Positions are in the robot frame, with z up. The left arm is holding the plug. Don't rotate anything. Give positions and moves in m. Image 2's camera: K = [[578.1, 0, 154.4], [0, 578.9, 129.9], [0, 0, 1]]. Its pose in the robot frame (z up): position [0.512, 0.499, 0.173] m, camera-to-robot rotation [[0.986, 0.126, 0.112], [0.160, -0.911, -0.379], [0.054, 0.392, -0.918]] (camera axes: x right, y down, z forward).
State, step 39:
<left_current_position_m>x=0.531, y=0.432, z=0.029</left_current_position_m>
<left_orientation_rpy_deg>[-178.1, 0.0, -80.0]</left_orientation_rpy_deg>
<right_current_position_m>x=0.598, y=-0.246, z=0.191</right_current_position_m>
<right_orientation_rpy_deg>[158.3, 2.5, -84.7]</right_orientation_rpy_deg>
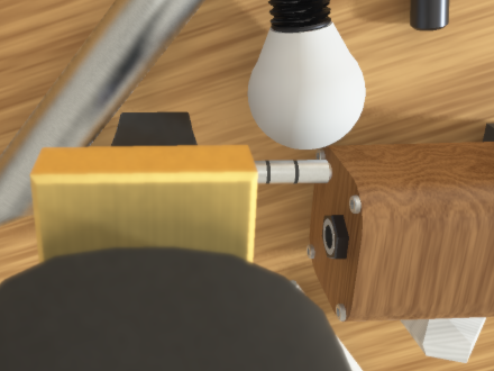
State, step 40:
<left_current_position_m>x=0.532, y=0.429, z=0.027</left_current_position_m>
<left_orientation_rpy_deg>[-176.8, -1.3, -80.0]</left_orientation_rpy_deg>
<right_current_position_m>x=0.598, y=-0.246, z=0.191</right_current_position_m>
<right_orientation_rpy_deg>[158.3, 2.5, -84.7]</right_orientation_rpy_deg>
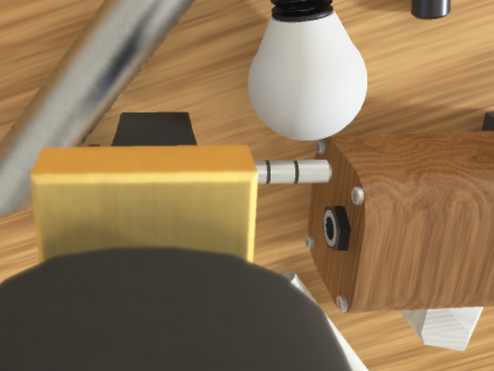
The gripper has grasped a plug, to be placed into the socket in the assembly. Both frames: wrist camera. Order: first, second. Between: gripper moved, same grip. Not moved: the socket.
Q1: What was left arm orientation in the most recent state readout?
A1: [-176.8, -1.3, -80.0]
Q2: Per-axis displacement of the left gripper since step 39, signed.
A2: x=0.001, y=-0.003, z=-0.002
